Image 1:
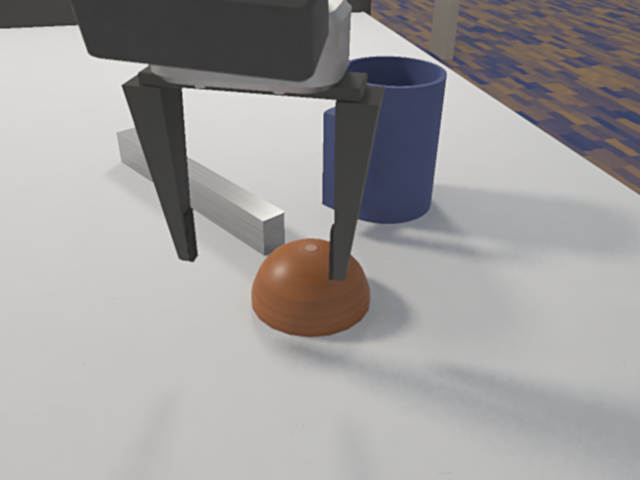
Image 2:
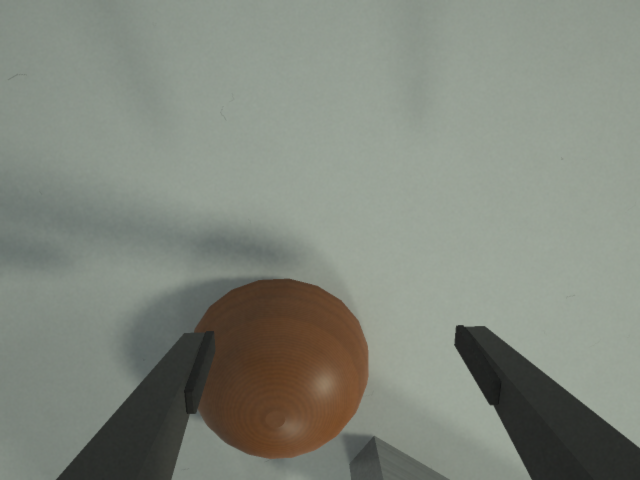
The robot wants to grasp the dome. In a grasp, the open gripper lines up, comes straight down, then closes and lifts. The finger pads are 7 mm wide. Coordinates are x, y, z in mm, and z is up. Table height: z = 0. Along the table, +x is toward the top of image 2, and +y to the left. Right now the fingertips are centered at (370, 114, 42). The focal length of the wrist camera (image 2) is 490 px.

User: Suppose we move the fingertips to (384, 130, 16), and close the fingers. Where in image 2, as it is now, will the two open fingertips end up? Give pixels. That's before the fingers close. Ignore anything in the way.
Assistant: (179, 266) and (391, 262)

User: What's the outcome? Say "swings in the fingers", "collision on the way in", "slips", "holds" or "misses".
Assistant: misses

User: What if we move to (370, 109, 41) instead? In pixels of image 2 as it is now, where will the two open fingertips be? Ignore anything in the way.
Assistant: (235, 338) and (472, 333)

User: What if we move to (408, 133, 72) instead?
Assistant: (93, 255) and (427, 249)
